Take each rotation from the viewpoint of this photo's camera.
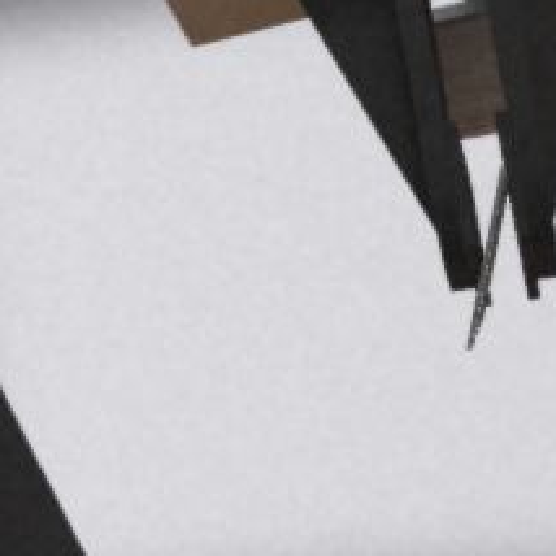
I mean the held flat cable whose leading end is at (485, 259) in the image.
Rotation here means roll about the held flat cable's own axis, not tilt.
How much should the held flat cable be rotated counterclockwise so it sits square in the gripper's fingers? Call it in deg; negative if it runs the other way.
19
